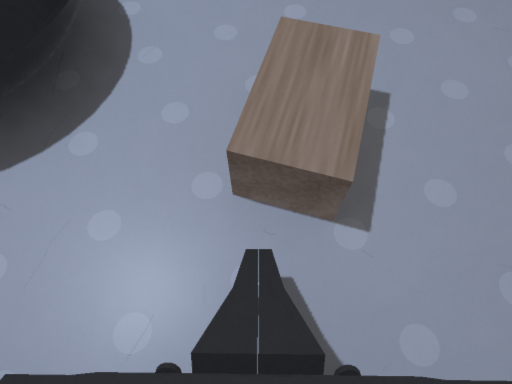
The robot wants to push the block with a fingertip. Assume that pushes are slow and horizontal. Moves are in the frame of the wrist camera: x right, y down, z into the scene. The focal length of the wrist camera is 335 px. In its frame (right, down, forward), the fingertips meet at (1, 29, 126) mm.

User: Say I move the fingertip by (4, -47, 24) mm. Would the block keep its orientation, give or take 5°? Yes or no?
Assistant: No

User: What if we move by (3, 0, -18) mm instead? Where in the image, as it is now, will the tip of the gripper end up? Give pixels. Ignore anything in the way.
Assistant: (267, 281)

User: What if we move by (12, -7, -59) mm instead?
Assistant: (320, 299)

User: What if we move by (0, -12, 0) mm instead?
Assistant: (258, 238)

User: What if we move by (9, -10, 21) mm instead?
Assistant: (278, 236)
